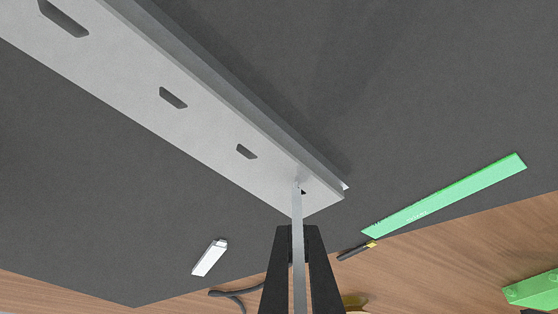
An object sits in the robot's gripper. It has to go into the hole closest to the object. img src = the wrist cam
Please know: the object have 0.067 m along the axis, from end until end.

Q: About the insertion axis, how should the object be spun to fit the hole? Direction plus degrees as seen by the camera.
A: CCW 41°
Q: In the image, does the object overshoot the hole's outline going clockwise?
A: Yes.
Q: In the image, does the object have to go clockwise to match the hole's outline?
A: No.
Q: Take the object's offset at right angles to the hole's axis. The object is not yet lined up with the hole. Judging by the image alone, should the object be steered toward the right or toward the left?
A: Toward the right
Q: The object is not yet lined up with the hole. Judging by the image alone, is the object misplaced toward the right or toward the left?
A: Toward the left
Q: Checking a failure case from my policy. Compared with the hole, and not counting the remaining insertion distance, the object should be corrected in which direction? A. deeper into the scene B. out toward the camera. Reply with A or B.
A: A
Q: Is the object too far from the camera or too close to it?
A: Too close to the camera, by 6.5 mm.
